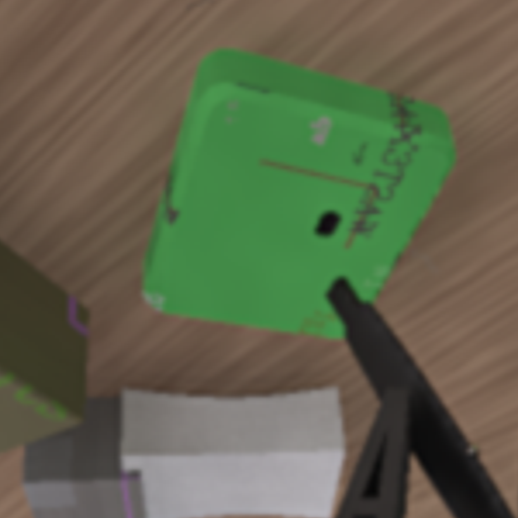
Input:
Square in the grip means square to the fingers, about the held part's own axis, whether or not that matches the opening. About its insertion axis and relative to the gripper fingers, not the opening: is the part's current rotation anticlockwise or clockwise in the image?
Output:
clockwise
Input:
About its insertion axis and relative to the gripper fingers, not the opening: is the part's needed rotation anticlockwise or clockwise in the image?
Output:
anticlockwise
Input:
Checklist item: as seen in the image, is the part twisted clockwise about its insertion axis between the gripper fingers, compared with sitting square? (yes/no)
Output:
Yes
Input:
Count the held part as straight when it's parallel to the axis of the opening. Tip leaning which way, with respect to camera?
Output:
Toward the camera.
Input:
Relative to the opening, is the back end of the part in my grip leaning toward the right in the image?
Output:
Yes
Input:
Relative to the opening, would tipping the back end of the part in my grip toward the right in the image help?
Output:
No
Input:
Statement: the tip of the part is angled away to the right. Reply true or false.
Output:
false
